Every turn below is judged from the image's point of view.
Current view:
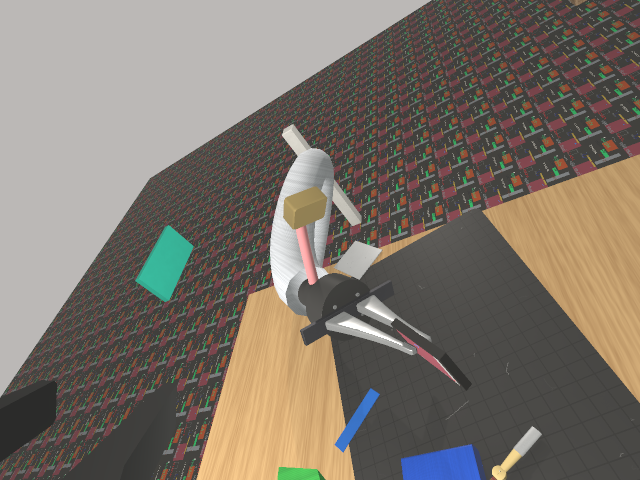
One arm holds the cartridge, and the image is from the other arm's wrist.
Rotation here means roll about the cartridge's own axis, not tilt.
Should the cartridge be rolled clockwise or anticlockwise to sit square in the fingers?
clockwise

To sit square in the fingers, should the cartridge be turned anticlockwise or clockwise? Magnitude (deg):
clockwise, 27°
